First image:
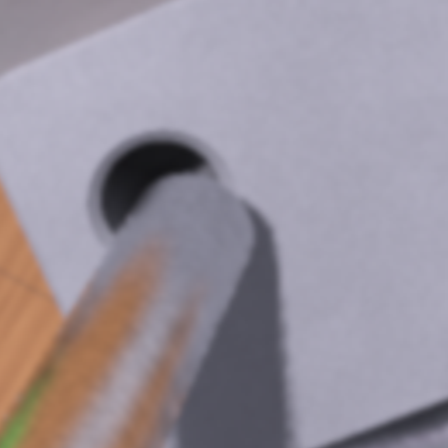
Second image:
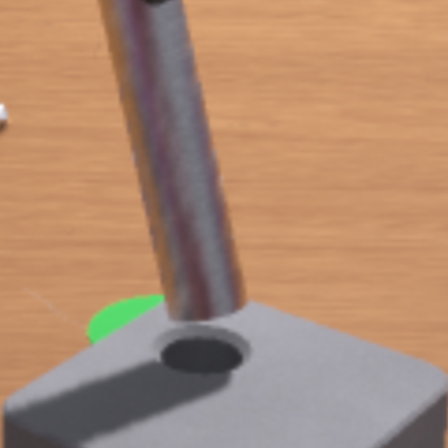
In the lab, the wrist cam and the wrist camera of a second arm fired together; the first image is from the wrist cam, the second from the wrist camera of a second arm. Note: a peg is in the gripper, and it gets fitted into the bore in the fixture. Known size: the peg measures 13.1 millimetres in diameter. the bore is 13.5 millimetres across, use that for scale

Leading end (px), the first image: (191,232)
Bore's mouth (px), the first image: (161,202)
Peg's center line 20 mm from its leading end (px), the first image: (146,316)
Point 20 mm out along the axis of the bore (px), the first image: (177,266)
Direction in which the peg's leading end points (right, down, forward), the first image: [0.30, -0.45, 0.84]
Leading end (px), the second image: (208,309)
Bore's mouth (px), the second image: (201,348)
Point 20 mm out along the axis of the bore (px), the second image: (204,237)
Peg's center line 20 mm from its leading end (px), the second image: (182,189)
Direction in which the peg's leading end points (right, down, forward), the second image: [0.22, 0.97, 0.10]
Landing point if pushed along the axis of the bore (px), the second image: (207,356)
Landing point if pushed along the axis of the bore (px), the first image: (184,206)

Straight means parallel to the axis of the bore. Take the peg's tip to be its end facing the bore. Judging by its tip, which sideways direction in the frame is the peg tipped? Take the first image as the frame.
Right

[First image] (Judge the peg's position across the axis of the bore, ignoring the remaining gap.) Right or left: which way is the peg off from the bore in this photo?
It's off to the right.

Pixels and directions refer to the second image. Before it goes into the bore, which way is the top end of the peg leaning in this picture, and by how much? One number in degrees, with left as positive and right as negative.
13.6°

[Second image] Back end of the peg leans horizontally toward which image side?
Left

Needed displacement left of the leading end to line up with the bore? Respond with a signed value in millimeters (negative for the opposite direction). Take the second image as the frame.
1
